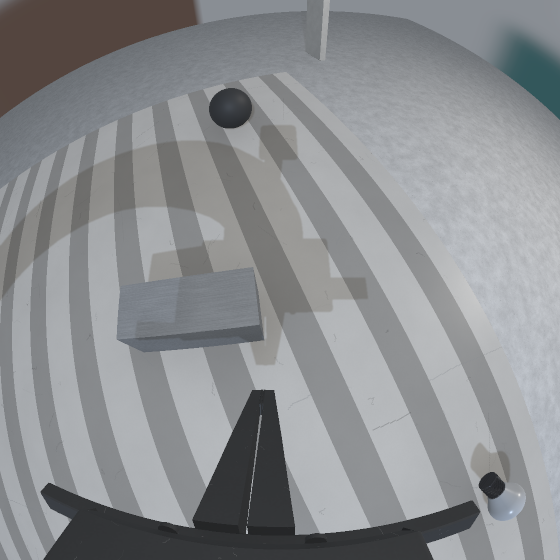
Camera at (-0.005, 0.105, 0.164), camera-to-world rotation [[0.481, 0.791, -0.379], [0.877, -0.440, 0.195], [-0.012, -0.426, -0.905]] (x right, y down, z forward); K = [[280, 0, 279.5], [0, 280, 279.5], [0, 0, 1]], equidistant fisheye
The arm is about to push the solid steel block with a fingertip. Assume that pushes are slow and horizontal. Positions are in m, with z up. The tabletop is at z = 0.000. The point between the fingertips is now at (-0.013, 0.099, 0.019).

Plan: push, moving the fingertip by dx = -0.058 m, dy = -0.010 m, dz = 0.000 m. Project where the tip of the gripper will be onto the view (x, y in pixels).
(200, 308)

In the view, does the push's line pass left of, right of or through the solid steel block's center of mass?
Right of it

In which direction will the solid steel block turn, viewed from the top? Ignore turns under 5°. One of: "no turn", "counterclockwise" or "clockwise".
counterclockwise
